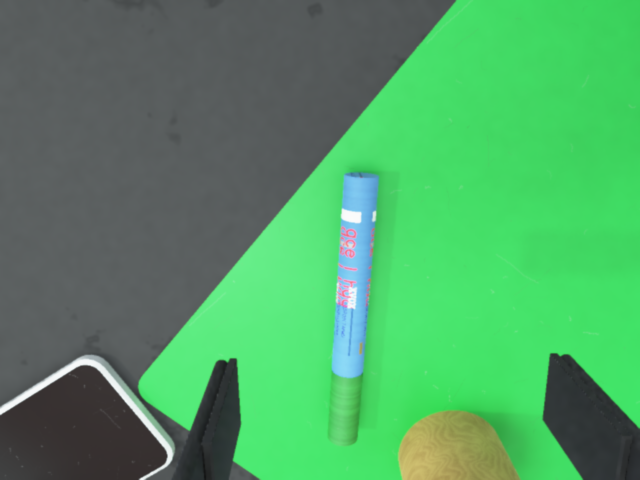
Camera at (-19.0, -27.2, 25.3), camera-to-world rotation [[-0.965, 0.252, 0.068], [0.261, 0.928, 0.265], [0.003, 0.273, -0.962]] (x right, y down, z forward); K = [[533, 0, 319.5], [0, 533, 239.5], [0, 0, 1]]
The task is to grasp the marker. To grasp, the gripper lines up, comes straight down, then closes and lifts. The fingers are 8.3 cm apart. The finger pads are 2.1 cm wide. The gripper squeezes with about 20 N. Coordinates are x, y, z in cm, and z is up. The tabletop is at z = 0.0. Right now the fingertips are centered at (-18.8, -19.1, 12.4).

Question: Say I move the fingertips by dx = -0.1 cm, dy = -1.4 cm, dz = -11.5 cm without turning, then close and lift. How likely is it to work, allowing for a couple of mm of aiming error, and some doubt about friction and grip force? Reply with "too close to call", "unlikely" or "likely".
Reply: too close to call
